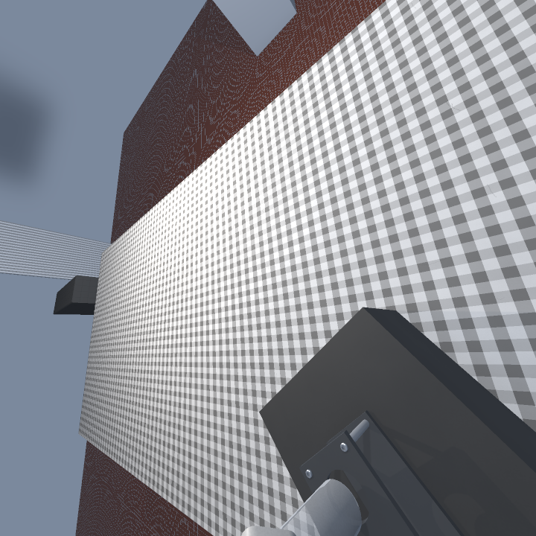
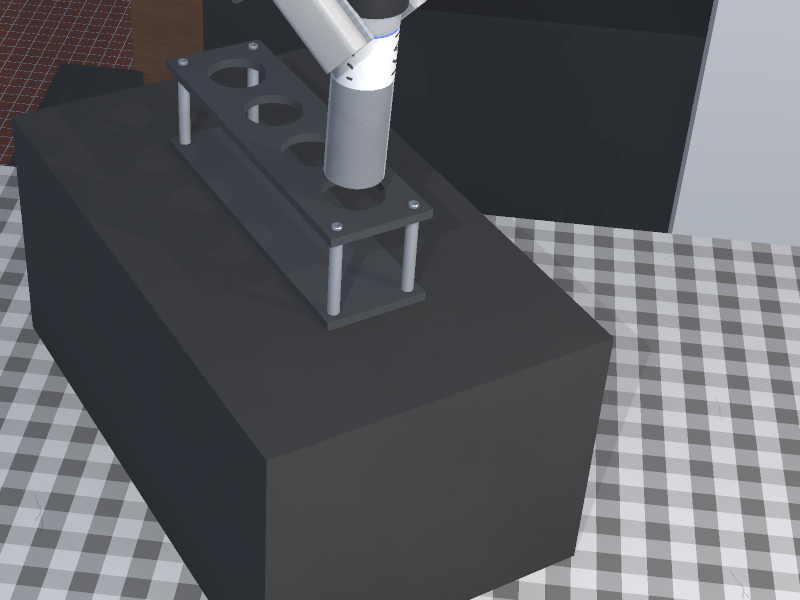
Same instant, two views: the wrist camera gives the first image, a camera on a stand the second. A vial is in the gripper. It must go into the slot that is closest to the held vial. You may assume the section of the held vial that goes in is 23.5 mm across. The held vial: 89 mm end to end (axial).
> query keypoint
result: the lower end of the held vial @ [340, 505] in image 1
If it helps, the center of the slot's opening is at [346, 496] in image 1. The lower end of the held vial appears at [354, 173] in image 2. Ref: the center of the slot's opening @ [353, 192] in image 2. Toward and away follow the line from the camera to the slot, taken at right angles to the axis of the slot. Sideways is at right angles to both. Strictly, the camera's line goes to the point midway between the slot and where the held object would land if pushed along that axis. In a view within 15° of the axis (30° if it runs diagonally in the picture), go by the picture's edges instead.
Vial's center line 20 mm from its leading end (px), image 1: [322, 529]
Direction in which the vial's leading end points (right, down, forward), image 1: [0.67, 0.17, 0.72]
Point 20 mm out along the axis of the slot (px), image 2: [356, 148]
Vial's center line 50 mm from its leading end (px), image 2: [364, 59]
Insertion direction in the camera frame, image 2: [-0.06, 0.79, 0.61]
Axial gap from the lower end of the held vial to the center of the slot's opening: 9 mm
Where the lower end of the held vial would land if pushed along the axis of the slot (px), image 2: [353, 192]
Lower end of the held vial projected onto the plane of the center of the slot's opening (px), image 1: [346, 495]
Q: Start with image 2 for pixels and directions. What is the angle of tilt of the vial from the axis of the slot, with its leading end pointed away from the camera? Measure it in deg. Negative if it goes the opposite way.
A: 1.1
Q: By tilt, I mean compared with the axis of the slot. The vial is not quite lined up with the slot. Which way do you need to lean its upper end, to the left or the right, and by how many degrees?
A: To the left, 1.8°
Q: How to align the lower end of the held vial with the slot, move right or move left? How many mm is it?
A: 0 mm
